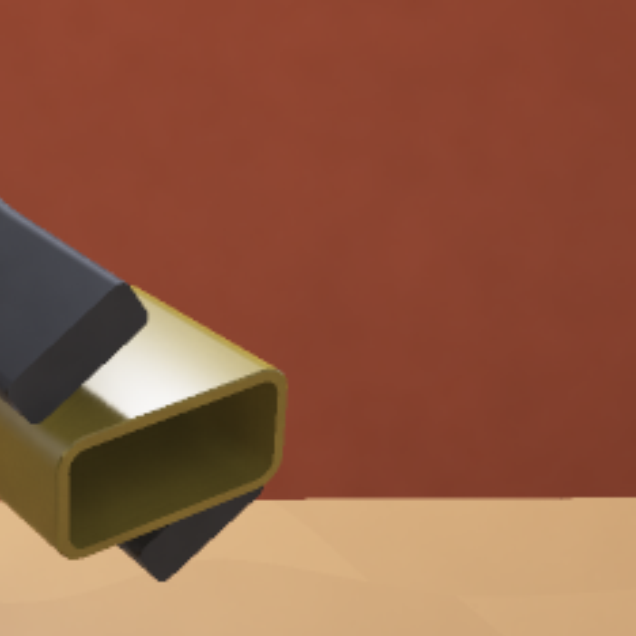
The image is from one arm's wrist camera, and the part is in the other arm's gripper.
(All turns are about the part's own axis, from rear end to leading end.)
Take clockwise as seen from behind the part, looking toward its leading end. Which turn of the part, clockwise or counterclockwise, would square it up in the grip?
clockwise
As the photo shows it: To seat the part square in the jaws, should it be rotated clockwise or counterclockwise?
counterclockwise
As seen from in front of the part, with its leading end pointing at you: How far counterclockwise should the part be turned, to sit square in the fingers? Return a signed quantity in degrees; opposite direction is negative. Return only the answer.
31
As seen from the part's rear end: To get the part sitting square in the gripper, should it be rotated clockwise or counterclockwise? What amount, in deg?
31 degrees clockwise
